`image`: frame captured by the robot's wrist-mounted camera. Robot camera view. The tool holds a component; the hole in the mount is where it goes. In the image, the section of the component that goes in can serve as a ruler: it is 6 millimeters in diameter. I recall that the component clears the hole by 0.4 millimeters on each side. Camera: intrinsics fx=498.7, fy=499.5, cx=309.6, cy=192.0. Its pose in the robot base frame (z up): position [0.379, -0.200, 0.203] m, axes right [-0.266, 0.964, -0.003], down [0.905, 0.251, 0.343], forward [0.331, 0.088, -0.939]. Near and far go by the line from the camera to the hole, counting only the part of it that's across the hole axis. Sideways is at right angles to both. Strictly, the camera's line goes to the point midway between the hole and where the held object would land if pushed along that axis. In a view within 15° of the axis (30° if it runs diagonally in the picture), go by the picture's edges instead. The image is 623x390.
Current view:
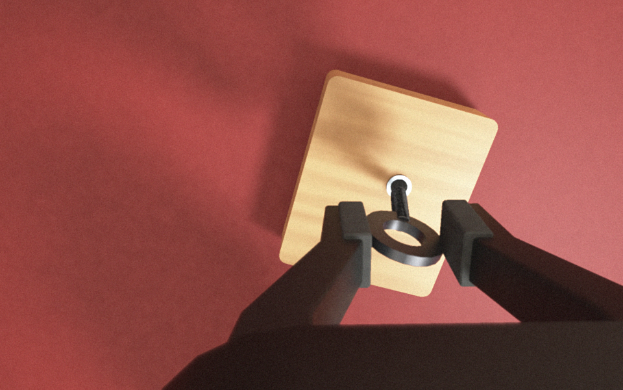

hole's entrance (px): x=399, y=187
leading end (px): x=398, y=193
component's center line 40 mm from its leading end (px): x=403, y=249
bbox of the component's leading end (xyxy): [390, 186, 406, 200]
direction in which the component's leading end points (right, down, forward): [0.12, -0.42, 0.90]
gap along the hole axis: 6 mm
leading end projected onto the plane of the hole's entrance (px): x=395, y=187

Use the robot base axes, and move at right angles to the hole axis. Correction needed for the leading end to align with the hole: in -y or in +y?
+y

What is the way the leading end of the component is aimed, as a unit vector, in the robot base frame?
[-0.11, 0.09, -0.99]

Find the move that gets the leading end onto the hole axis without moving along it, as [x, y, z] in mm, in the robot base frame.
[-0.5, 1.2, 0.0]

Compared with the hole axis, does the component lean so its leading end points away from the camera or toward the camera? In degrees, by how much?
toward, 1°
